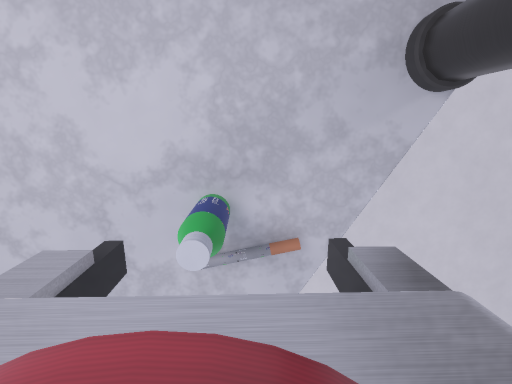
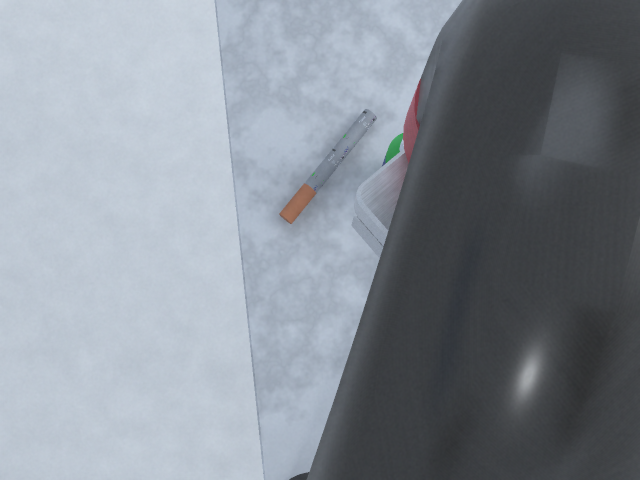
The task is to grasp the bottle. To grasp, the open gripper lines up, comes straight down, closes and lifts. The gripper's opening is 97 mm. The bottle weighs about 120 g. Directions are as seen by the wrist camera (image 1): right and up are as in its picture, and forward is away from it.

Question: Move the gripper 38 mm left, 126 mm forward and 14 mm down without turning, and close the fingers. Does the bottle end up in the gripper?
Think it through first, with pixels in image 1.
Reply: Open fingertips: [153, 237] and [252, 236]
Their height above the table: 90 mm
Way in: clear.
The fingers overlap it by 39 mm from their tips.
Width at the pads: 43 mm
Once gripped, the pads press on it about 25° from head-on.
Weight: about 120 g
Center of mass: [206, 225], 0 mm horizontally from the middle of where it's gripped
The pads can hold that.
Answer: Yes

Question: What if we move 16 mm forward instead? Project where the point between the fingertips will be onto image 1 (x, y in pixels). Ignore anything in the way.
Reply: [231, 247]

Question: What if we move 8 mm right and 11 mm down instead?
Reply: [243, 275]
